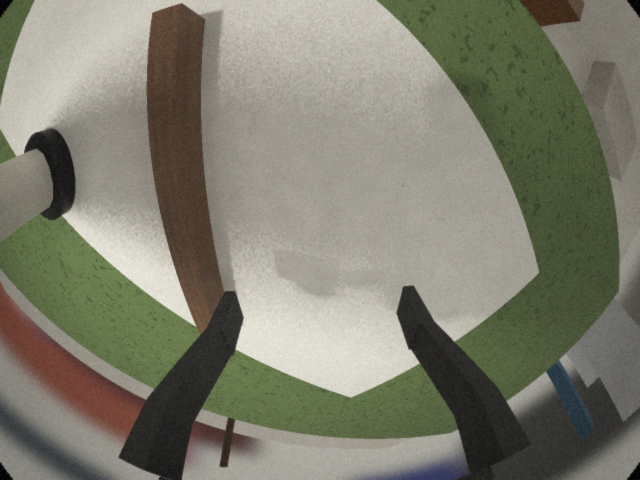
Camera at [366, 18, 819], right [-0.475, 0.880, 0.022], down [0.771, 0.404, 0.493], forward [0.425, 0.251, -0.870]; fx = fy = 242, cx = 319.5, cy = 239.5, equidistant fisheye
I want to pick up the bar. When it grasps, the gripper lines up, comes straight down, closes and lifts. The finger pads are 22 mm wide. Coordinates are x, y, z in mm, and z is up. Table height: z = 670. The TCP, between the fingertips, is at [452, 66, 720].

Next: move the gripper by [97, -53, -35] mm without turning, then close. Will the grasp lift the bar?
Yes.

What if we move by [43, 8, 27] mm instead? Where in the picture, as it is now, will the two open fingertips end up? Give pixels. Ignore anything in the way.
[226, 376] and [374, 377]
